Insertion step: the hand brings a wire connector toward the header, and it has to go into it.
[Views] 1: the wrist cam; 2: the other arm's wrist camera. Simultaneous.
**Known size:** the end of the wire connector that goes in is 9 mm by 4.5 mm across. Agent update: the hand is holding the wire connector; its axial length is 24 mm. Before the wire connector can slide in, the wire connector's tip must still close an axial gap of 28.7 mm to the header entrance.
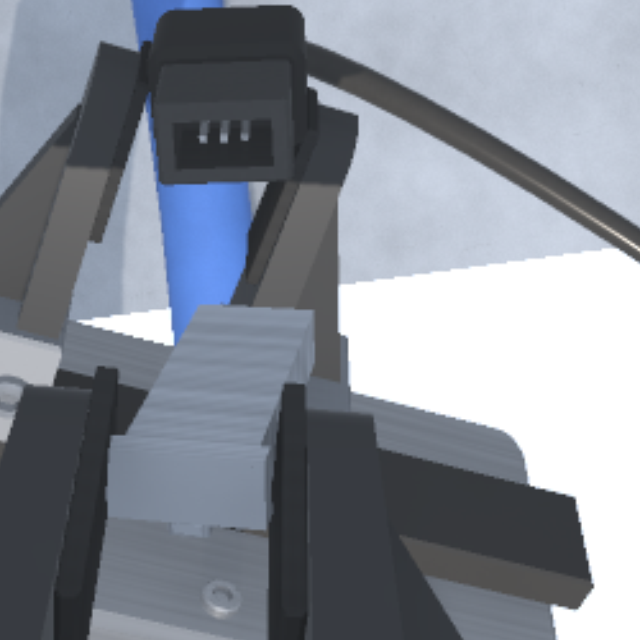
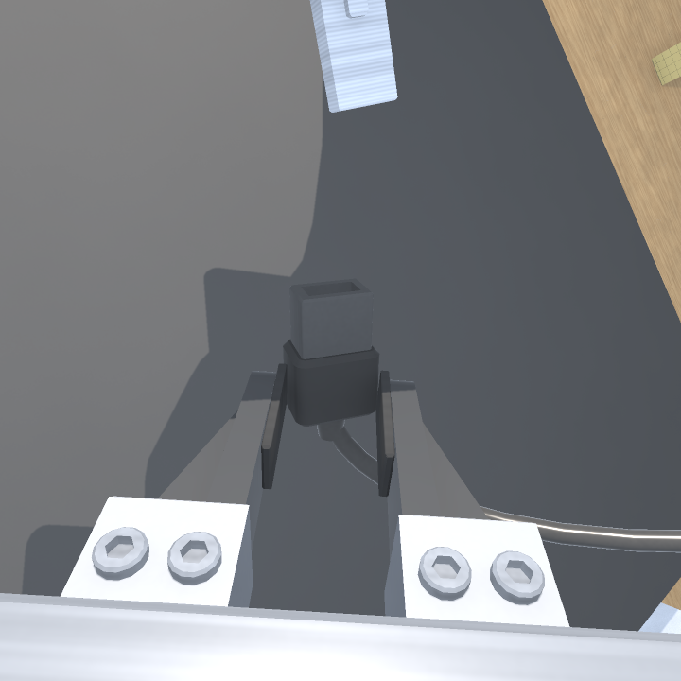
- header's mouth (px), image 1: (223, 144)
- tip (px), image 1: (257, 331)
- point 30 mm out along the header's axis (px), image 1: (206, 303)
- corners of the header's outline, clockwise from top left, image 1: (172, 122), (271, 118), (273, 166), (176, 169)
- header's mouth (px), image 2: (330, 288)
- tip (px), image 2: (363, 106)
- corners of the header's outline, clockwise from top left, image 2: (300, 286), (351, 281), (361, 290), (308, 296)
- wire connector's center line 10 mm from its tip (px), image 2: (351, 28)
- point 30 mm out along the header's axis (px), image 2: (331, 95)
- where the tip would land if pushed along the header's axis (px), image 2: (358, 292)
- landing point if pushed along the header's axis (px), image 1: (264, 176)

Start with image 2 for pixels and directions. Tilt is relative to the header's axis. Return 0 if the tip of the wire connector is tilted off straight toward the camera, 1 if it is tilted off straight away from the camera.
0

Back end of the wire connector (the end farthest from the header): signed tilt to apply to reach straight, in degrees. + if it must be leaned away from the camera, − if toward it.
-2°

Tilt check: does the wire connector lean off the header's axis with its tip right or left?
right

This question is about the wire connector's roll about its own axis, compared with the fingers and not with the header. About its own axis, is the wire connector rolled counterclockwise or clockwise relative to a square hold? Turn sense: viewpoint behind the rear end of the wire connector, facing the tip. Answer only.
counterclockwise

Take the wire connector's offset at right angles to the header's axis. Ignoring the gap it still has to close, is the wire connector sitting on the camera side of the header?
Yes

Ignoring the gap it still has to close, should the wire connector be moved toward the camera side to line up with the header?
No

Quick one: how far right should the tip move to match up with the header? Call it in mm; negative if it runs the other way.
-5

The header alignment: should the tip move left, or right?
left
